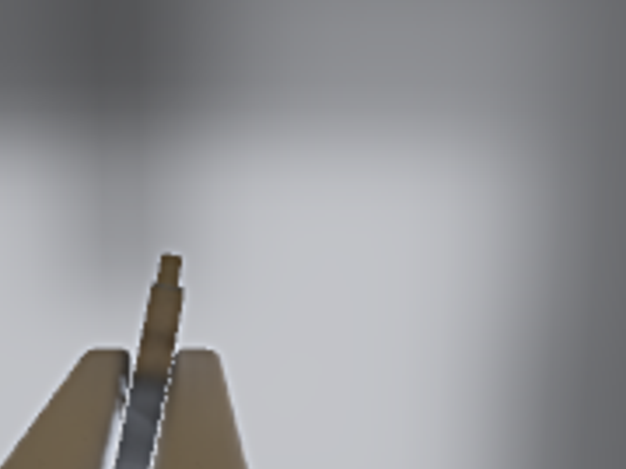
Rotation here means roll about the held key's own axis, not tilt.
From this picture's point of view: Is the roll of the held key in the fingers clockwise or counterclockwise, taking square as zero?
Clockwise
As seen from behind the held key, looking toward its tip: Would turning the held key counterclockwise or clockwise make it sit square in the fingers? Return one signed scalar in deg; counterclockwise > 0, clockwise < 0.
12
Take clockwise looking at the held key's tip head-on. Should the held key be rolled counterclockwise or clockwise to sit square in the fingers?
Clockwise
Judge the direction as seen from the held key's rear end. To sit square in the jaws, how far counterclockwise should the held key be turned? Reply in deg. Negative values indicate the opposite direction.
12
